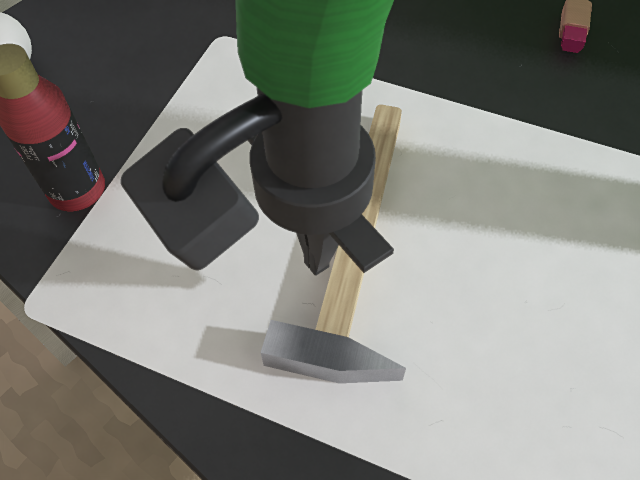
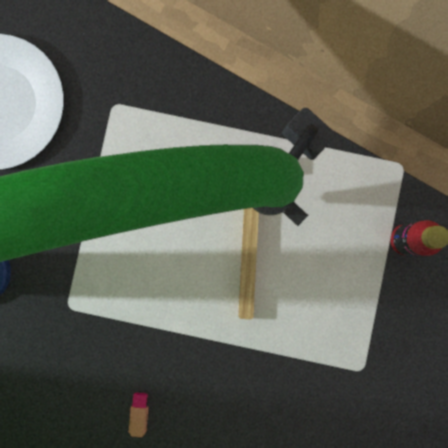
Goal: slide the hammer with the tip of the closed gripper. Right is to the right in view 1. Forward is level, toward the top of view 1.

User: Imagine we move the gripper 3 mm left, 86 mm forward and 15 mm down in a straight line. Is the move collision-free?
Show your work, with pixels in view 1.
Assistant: Path of the gripper's tip: (316, 264) to (313, 174)
Height above the table: 45 mm to 30 mm
Nothing is in the way.
Answer: Yes.
